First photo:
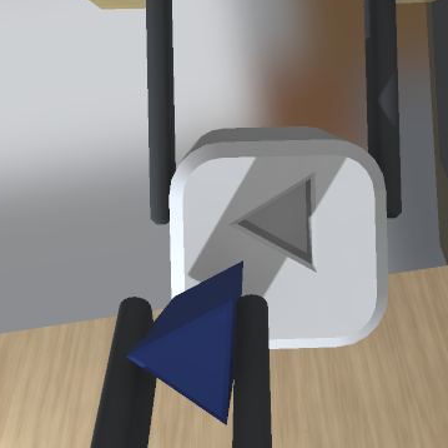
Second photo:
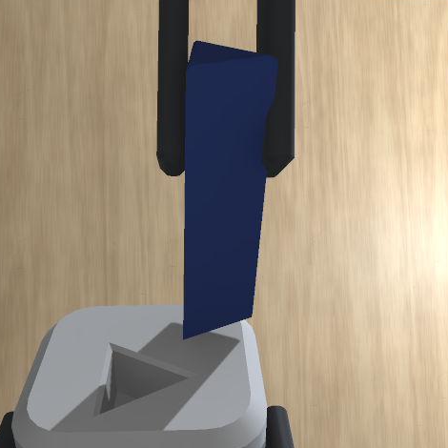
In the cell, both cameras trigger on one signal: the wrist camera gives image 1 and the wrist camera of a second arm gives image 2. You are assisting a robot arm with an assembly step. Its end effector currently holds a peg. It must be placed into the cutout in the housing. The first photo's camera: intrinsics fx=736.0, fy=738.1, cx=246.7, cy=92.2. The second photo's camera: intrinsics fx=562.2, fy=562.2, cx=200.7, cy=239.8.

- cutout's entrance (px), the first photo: (287, 223)
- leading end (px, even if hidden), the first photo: (219, 298)
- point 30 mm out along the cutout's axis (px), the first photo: (306, 269)
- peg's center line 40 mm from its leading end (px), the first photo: (195, 358)
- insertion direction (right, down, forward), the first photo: [-0.02, 0.00, 1.00]
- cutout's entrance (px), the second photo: (133, 375)
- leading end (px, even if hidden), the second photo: (208, 316)
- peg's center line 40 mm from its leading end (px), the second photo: (219, 63)
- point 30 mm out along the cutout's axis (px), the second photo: (116, 177)
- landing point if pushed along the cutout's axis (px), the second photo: (208, 328)
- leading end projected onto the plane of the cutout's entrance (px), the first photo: (219, 294)
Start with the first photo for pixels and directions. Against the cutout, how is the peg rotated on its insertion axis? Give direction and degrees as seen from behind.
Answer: Clockwise 4°
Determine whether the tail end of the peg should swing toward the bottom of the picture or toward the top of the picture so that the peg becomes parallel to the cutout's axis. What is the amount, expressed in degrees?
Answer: down, 7°
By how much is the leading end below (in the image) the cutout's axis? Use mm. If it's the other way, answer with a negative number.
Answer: 11.1
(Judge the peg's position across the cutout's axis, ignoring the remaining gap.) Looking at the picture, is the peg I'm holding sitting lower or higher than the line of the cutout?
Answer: lower
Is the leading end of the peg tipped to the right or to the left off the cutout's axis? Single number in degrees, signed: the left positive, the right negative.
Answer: -2
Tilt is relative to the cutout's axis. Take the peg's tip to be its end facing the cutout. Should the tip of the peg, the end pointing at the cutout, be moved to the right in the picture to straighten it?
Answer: No
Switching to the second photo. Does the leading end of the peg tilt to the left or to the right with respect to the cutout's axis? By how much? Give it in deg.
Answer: left, 2°
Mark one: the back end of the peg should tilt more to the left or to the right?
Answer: left
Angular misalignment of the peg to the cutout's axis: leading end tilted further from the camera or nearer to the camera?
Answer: further
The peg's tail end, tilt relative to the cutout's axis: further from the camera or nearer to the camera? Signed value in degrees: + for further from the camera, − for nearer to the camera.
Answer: -8
